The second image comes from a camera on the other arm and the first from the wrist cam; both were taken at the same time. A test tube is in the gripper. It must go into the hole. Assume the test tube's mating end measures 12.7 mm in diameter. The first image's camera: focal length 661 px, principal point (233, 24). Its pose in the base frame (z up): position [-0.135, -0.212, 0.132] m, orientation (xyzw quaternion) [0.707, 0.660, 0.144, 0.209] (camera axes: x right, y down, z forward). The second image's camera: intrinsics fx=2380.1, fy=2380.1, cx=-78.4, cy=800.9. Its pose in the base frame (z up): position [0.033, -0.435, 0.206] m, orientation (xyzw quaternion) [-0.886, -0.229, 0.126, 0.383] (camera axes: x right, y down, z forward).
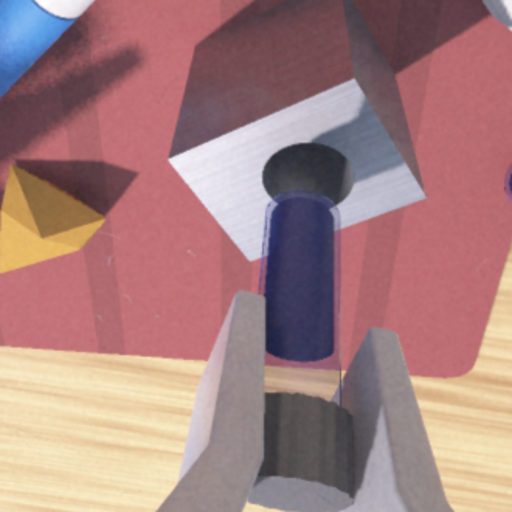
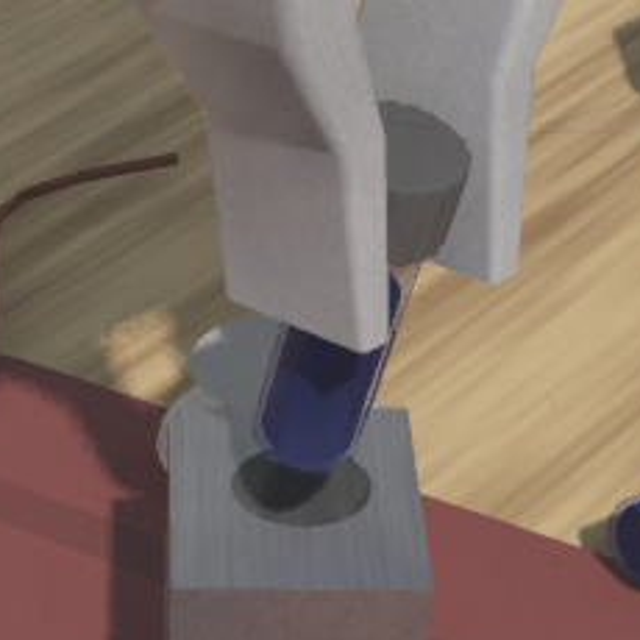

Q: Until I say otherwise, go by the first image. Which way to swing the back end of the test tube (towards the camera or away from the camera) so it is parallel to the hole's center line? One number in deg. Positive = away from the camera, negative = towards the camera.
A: -12.4
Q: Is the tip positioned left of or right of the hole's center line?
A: Left
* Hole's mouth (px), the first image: (307, 178)
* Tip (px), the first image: (302, 209)
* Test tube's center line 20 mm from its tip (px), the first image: (297, 326)
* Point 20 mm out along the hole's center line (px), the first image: (311, 267)
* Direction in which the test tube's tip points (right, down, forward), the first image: [0.11, -0.66, 0.74]
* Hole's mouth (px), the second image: (301, 485)
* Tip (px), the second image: (303, 439)
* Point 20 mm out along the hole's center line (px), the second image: (311, 340)
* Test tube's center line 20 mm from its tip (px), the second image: (345, 306)
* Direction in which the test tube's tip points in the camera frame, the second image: [-0.11, 0.61, 0.78]
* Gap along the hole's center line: 7 mm
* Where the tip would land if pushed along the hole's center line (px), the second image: (300, 490)
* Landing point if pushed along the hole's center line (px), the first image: (302, 180)
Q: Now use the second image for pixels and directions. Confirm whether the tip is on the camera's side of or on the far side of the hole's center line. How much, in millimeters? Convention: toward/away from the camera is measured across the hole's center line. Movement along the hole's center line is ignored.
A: 1 mm to the camera's side
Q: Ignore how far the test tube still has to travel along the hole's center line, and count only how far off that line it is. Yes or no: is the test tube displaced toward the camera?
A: Yes
